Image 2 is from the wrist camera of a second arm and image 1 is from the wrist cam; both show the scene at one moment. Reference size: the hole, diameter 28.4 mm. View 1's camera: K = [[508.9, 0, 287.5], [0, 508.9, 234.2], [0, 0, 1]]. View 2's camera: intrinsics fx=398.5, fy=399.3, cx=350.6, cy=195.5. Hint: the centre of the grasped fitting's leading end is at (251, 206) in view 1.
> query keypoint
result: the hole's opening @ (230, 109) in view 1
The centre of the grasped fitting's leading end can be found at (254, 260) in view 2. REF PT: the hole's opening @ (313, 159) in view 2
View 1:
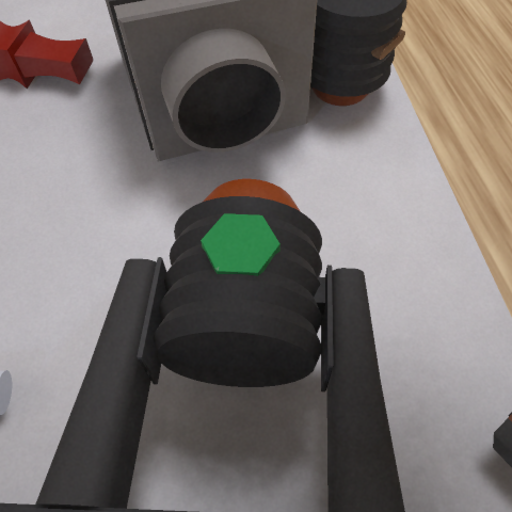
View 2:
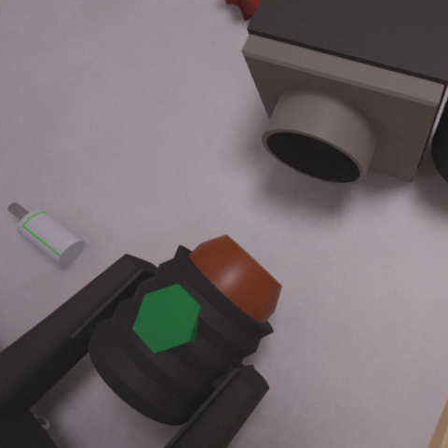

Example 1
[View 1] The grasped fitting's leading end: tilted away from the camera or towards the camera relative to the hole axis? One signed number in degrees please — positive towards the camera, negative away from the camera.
-6
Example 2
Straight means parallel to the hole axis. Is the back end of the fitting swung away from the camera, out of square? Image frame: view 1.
No
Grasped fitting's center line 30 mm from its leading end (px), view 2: (167, 351)
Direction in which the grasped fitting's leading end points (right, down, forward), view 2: [0.66, -0.71, 0.25]
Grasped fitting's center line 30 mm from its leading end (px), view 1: (240, 326)
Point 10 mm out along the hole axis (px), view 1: (242, 135)
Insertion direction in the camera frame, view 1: [-0.36, -0.78, 0.51]
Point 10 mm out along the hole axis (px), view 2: (301, 190)
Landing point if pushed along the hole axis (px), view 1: (213, 115)
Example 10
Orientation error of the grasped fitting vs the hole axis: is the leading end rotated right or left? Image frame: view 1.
Right
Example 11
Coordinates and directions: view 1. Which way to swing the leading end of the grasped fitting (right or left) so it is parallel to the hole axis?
Left
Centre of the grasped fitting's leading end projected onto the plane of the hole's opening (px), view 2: (297, 155)
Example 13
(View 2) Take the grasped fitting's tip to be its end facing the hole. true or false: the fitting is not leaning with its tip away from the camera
true
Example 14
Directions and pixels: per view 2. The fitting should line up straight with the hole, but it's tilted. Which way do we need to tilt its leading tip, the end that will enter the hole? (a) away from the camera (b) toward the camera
a
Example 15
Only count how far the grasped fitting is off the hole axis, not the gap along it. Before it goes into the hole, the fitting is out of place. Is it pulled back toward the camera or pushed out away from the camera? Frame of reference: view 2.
Pushed out
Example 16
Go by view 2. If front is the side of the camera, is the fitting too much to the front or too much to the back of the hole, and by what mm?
Too much to the back, 2.0 mm.
